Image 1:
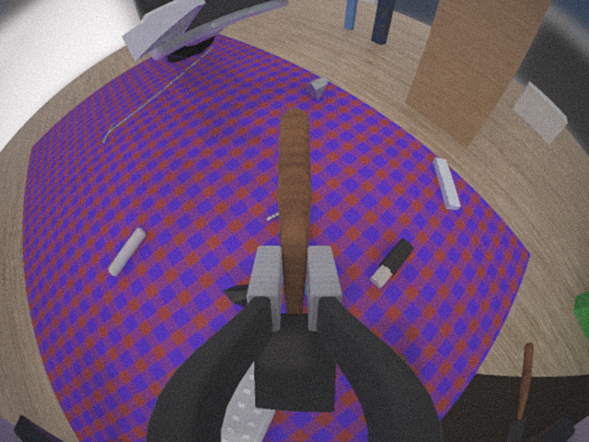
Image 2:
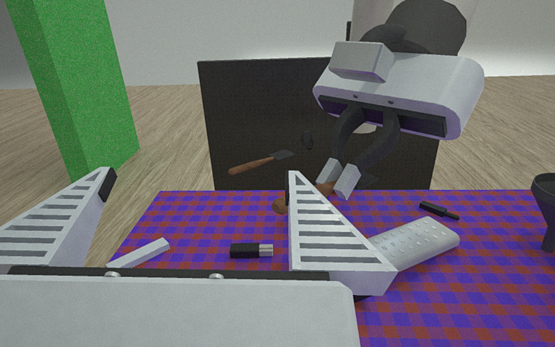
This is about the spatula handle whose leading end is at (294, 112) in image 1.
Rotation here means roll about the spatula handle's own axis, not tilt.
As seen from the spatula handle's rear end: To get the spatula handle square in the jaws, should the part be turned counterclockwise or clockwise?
Clockwise

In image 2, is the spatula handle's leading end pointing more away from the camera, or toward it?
Toward

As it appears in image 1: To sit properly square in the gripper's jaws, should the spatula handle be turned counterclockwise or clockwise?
Clockwise
